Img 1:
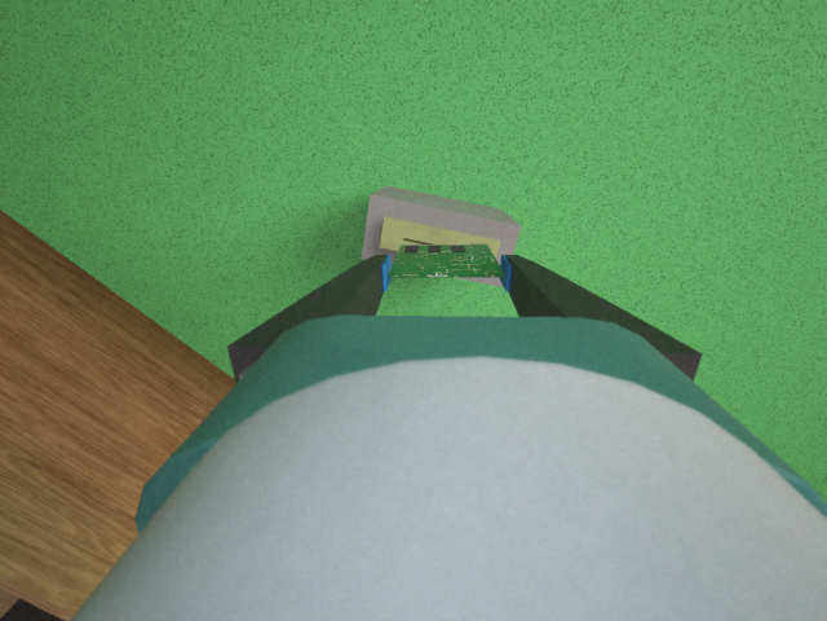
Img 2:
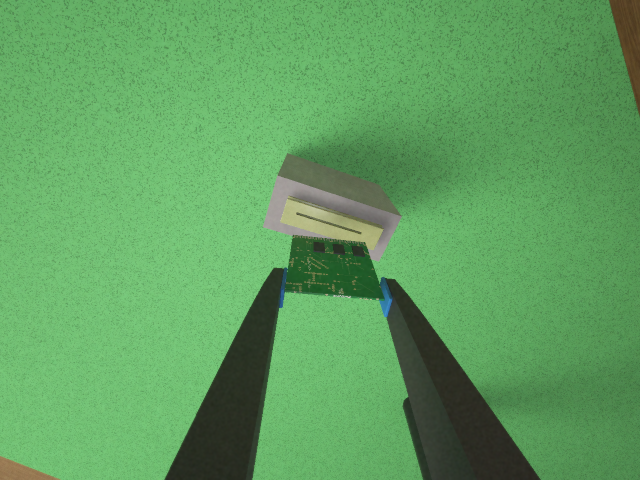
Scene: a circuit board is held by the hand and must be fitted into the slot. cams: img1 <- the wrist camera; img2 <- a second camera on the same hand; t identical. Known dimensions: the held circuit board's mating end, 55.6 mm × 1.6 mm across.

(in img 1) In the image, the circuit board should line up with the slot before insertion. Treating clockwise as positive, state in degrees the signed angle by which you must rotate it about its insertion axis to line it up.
+12°
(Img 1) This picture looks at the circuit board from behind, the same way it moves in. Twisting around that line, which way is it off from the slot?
Counterclockwise.
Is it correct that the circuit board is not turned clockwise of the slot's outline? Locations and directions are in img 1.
Yes
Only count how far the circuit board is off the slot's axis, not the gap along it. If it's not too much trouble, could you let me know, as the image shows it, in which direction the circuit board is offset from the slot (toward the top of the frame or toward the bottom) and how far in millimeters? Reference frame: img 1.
Toward the top of the frame, 5.3 mm
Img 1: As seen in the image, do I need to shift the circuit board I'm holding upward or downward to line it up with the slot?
downward
